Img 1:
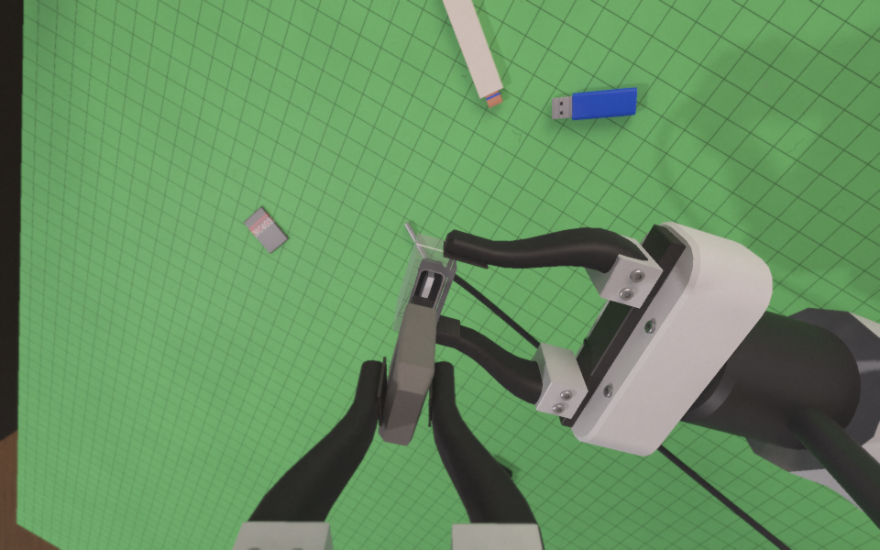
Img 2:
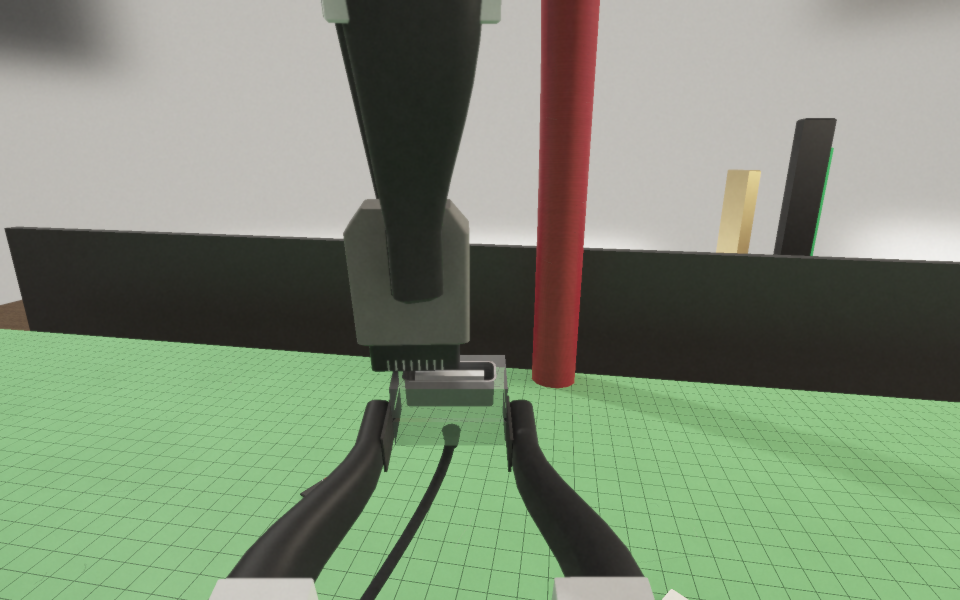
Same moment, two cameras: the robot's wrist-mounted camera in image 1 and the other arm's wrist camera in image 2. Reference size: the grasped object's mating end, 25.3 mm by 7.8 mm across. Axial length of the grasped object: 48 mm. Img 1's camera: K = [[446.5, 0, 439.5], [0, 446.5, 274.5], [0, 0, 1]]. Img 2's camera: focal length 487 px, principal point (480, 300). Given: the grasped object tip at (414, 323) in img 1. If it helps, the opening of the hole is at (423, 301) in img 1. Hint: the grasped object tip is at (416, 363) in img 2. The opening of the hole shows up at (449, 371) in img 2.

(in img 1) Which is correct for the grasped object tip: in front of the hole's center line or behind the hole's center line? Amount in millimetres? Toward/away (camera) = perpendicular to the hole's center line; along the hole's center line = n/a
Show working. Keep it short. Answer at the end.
Img 1: tip at (414, 323), hole at (423, 301)
Img 2: tip at (416, 363), hole at (449, 371)
Let g be the gap along the axis, d the offset away from img 1's camera, and s the offset to the right in img 1
s ≈ -2.9 mm
In img 1 it looks 8.9 mm out along the axis: 0.54 g + 0.84 d + 0.01 s = 8.9
In img 2 it looks 2.5 mm out along the axis: 0.78 g - 0.1 d - 0.62 s = 2.5
Solving: g = 2.1 mm, d = 9.3 mm
Final answer: behind, 9.3 mm
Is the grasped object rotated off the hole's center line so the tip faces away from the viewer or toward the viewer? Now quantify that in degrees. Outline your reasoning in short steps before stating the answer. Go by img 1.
If it were straight, the grasped object would be seen about 36° from end-on
It's seen about 35° from end-on
Its back end leans 36 - 35 = 1° toward the viewer, so its tip points away from the viewer
Final answer: away, 1°
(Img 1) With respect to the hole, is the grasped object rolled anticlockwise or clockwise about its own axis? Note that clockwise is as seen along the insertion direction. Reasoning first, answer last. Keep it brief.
Across its tip, its midline runs from (404, 321) to (424, 325)
Matched to the hole, that would run from (405, 321) to (424, 326)
So it's rolled about 2° anticlockwise
Final answer: anticlockwise
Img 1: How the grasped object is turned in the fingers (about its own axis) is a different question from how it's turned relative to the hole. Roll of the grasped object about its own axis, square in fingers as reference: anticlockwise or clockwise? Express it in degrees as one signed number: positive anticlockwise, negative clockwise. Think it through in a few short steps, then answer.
Across its tip, its midline runs from (404, 321) to (424, 325)
Square in the fingers, that would run from (404, 323) to (424, 324)
So it's rolled about 13° clockwise
Final answer: -13
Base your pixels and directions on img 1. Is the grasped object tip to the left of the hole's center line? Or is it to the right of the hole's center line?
left
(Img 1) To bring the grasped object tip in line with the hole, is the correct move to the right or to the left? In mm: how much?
right, 2.9 mm
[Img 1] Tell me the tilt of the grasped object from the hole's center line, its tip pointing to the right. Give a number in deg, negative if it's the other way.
2
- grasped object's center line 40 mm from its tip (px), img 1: (405, 398)
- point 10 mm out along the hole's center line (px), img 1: (423, 316)
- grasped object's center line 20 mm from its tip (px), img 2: (412, 303)
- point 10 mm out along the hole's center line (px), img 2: (448, 343)
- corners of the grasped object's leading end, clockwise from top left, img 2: (375, 356), (459, 355), (460, 370), (371, 372)
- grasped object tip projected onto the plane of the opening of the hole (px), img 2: (417, 369)
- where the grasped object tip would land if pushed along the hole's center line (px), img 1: (415, 320)
